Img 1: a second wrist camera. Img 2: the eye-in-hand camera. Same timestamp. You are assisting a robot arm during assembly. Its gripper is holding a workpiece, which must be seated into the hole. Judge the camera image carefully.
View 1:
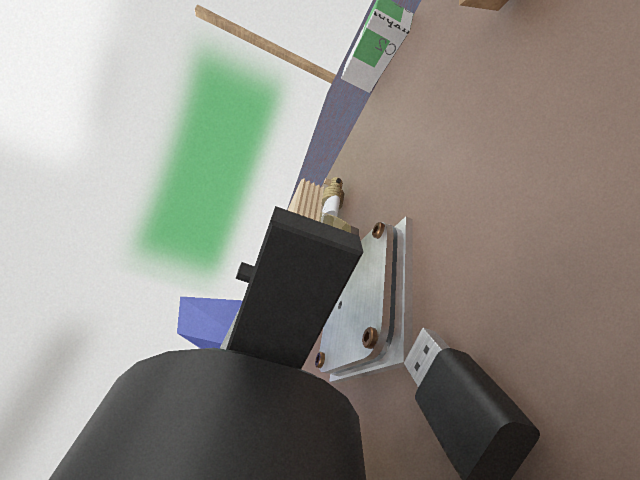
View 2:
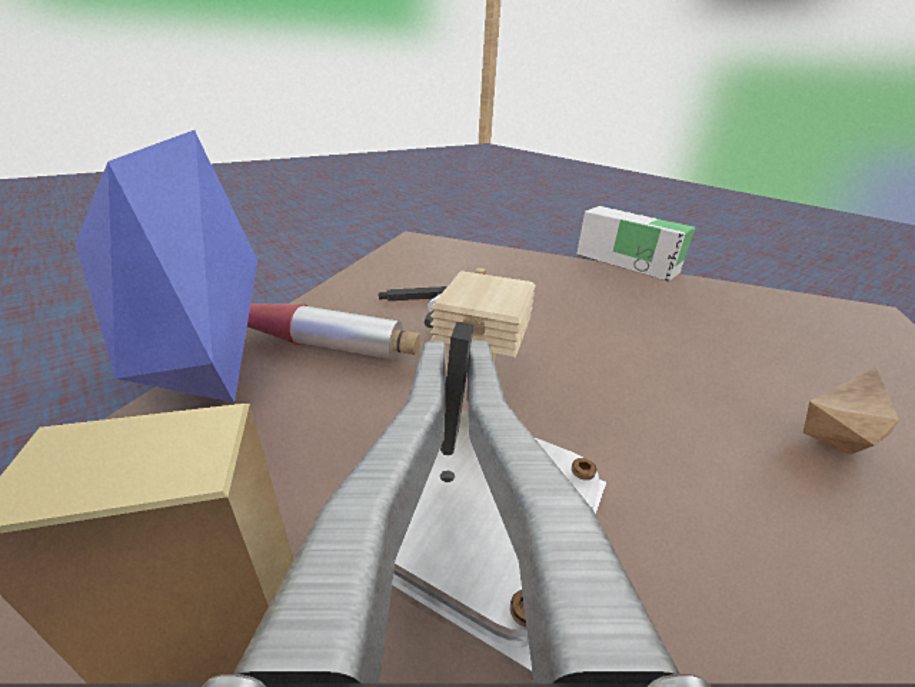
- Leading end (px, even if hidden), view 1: [320, 298]
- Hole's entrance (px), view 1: [340, 305]
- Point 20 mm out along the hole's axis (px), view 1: [298, 291]
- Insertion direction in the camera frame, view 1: [0.92, 0.34, 0.22]
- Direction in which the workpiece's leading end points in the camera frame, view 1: [0.89, 0.36, 0.29]
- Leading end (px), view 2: [447, 450]
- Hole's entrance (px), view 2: [447, 476]
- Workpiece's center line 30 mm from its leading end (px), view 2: [458, 360]
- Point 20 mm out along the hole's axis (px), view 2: [449, 421]
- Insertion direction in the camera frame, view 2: [-0.04, 0.84, 0.54]
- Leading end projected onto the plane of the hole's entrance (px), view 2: [446, 474]
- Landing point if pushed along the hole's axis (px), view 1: [339, 304]
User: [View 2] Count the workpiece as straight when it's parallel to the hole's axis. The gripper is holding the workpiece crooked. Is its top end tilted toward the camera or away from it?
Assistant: toward
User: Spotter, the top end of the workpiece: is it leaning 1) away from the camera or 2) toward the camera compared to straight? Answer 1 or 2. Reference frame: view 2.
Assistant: 2
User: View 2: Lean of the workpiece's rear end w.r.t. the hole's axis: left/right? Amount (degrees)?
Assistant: Right, 4 degrees
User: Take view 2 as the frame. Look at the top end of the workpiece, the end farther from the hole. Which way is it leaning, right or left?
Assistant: Right
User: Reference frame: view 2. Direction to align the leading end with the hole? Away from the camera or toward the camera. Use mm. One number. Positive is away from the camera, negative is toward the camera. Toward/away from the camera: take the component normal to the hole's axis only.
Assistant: 0
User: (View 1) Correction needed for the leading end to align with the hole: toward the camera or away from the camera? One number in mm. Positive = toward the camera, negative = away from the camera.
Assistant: 1
